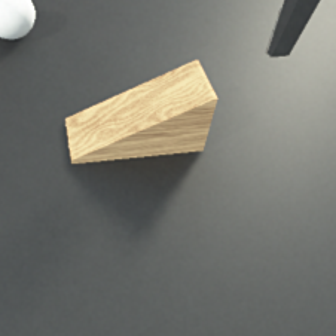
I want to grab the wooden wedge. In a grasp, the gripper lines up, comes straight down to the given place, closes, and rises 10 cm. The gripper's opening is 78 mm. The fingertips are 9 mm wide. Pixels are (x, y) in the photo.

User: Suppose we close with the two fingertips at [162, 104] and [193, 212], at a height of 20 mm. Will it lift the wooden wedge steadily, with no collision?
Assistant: No.
